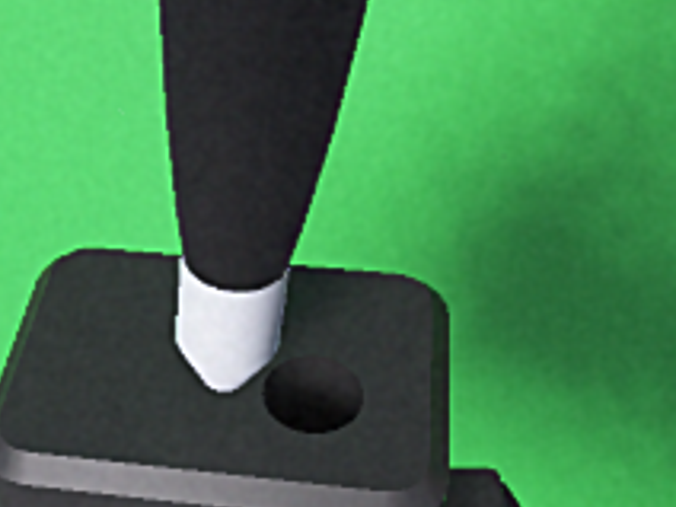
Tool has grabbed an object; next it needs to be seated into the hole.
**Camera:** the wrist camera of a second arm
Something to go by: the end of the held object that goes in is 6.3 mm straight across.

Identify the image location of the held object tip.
(223, 374)

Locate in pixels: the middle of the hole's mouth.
(312, 393)

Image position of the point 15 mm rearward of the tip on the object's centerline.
(242, 189)

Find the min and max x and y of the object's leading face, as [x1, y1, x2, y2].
[202, 359, 245, 391]

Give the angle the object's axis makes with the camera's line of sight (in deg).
42

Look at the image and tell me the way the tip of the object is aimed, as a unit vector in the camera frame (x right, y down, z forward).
[-0.06, 0.72, 0.69]

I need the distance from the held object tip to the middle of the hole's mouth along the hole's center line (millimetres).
3.1

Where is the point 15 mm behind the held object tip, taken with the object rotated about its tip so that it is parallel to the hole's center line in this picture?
(220, 191)

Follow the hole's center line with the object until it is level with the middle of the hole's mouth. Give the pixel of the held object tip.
(224, 406)

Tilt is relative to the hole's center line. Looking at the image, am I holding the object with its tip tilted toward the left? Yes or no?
Yes

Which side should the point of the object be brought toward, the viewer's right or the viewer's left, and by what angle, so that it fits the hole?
The viewer's right, 5°

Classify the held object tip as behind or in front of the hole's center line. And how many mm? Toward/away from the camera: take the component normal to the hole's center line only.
1.3 mm in front

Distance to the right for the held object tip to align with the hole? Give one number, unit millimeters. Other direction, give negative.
5.8

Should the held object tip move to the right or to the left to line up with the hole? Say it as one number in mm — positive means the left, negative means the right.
-5.8
